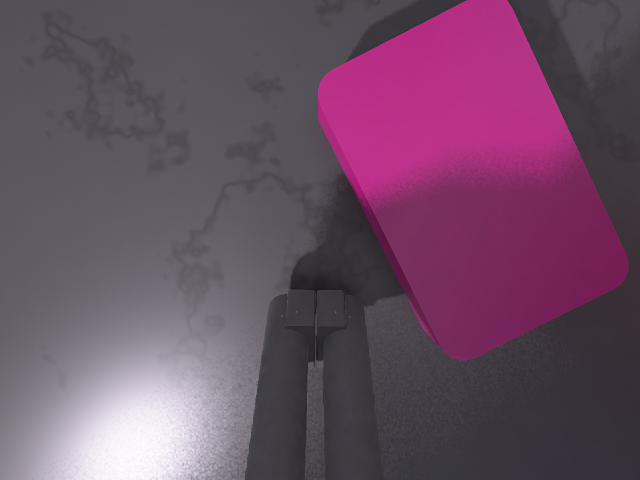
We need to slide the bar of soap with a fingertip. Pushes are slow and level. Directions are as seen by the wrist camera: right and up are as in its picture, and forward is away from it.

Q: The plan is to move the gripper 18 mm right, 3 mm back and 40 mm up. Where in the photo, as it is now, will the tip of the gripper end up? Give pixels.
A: (380, 171)

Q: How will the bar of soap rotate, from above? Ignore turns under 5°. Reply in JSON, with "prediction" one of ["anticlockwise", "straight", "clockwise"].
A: {"prediction": "clockwise"}

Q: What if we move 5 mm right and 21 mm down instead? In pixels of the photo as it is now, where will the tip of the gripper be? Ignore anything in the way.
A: (331, 384)
